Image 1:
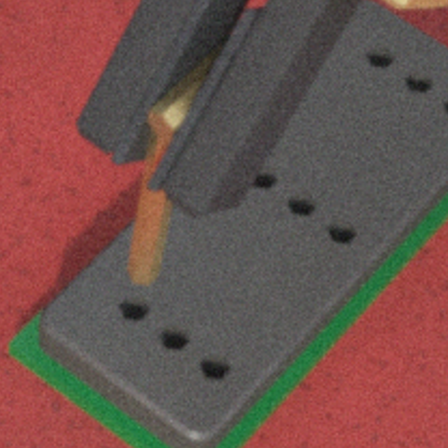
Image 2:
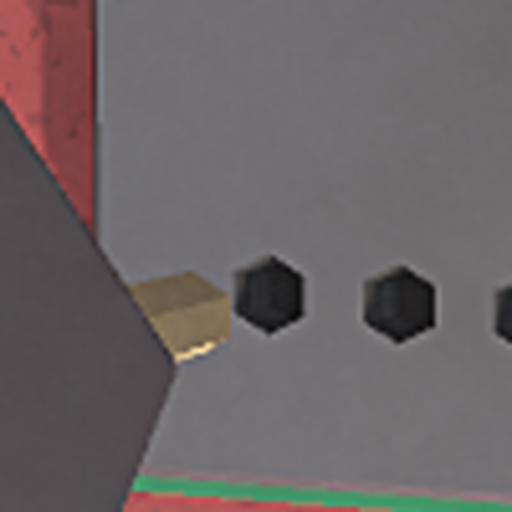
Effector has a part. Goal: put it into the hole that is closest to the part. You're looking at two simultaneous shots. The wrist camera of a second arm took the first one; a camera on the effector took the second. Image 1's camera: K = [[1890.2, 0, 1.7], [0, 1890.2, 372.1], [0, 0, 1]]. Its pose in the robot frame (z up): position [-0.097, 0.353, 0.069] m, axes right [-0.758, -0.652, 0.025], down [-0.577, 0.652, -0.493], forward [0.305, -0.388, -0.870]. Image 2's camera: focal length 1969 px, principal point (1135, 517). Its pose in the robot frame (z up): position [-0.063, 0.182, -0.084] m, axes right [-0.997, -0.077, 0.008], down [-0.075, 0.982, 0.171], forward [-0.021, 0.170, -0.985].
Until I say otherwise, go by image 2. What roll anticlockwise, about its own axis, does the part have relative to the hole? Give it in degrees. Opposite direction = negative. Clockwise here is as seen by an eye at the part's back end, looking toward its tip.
-1.8
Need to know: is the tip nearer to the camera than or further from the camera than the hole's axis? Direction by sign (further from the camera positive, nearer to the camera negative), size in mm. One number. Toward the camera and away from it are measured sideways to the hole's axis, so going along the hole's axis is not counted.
-1
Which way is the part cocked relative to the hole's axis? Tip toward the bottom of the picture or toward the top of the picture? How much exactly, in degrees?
up, 3.0°
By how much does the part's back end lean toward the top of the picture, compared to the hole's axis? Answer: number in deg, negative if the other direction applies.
-3.0
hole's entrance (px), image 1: (134, 308)
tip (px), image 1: (142, 273)
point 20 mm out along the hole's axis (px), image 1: (144, 248)
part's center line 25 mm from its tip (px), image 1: (156, 199)
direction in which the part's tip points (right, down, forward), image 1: [-0.02, 0.44, 0.90]
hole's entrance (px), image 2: (268, 294)
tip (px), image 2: (194, 313)
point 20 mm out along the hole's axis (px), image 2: (130, 313)
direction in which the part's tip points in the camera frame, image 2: [-0.04, -0.22, 0.98]
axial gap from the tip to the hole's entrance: 13 mm
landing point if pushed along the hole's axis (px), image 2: (278, 300)
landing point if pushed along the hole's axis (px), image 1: (136, 312)
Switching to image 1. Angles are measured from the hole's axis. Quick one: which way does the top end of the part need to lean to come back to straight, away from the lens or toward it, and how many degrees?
Away from the lens, 3.3°
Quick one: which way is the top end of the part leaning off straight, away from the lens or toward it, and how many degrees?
Toward the lens, 3.3°
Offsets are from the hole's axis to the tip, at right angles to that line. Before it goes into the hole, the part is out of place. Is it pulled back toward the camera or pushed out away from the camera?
Pulled back
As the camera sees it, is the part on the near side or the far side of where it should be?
the near side
